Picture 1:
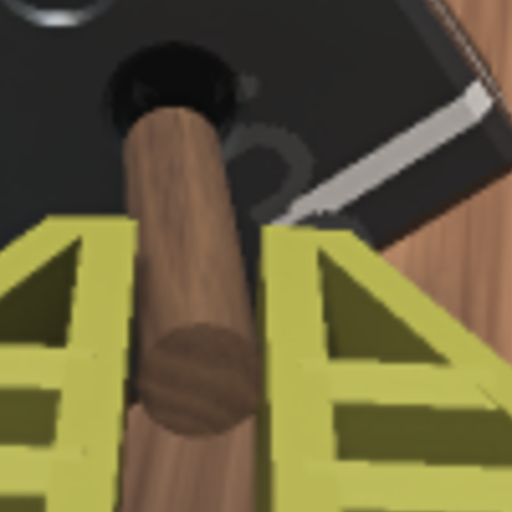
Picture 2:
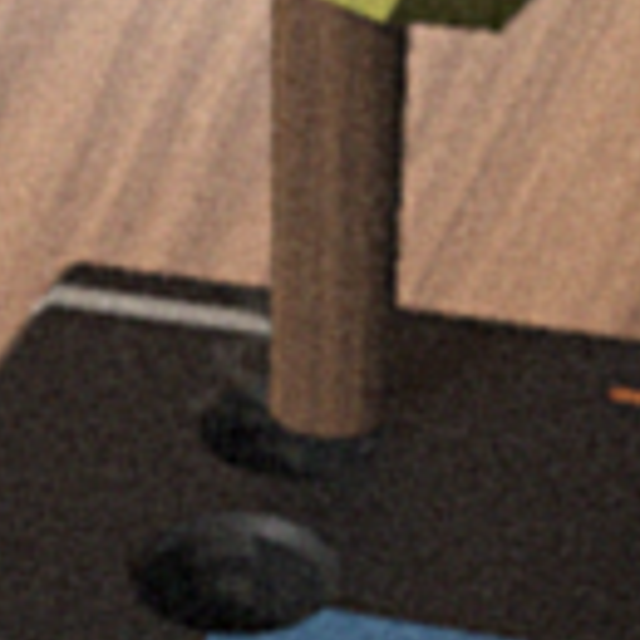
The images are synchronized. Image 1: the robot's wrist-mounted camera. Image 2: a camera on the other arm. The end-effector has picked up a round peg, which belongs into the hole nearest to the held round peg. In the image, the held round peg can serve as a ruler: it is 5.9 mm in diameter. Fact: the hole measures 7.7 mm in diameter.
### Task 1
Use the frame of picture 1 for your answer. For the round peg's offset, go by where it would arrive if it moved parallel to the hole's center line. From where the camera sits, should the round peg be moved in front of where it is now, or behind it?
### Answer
in front
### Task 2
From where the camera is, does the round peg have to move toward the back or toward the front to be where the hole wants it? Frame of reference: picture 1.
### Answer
front
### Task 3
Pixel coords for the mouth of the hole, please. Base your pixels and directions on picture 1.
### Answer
(174, 111)
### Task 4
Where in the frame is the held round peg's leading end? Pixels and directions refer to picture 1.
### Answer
(172, 153)
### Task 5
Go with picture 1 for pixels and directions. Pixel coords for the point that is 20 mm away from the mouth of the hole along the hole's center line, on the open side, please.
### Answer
(167, 247)
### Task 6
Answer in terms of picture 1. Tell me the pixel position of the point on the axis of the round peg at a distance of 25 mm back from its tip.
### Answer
(196, 343)
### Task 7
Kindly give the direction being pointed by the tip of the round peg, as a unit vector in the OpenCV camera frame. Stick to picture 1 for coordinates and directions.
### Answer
[-0.06, -0.34, 0.94]
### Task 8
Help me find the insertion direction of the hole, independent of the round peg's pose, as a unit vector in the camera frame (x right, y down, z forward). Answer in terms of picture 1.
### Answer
[0.00, -0.34, 0.94]
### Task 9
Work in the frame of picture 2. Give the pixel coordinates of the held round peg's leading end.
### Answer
(331, 406)
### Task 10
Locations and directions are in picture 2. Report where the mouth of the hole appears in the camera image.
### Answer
(290, 429)
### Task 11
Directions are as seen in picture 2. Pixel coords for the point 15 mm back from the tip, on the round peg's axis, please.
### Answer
(339, 98)
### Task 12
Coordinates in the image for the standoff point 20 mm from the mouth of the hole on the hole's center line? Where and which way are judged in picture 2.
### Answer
(317, 7)
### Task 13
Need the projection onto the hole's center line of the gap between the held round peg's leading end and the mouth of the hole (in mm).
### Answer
0 mm
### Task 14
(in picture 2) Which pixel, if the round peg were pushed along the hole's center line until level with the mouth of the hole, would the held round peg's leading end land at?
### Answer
(330, 412)
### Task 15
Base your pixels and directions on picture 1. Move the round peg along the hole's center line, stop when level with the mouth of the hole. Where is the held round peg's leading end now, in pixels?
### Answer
(172, 151)
